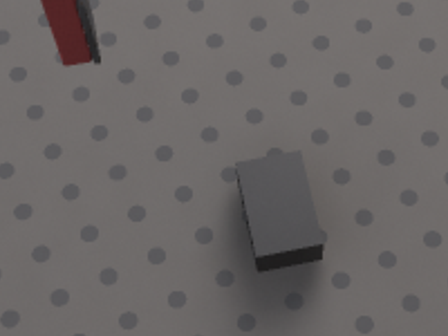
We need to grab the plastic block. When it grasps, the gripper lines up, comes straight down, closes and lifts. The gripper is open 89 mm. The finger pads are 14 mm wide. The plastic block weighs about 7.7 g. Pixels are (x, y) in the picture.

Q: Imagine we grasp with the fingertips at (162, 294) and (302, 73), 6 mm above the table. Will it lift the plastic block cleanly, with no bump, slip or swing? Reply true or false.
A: false
